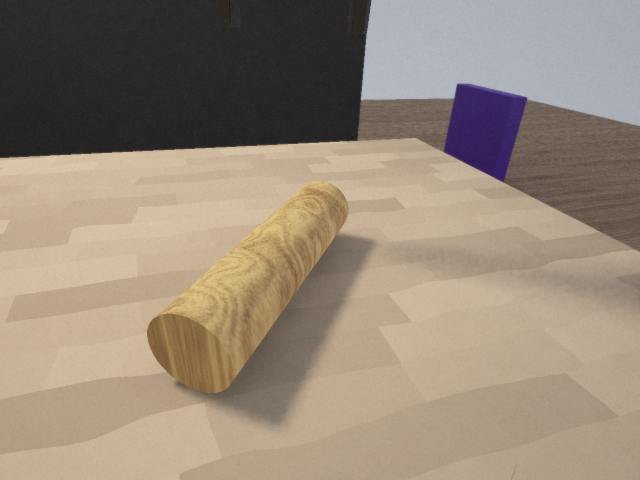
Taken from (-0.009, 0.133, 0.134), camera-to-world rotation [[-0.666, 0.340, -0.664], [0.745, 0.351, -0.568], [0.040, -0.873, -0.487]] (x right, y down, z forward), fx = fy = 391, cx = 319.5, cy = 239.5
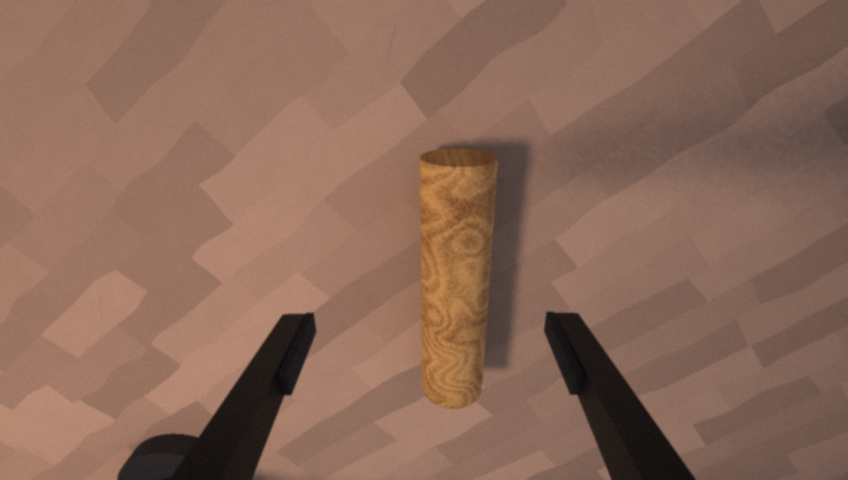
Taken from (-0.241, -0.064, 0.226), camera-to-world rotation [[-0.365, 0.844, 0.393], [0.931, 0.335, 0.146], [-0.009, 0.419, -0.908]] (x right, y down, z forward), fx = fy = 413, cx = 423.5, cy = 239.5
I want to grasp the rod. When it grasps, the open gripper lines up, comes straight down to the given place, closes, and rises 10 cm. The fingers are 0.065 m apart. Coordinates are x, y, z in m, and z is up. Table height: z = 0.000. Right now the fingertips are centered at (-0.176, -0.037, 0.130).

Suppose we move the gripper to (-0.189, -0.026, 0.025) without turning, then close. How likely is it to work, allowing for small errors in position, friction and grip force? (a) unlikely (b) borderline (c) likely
b
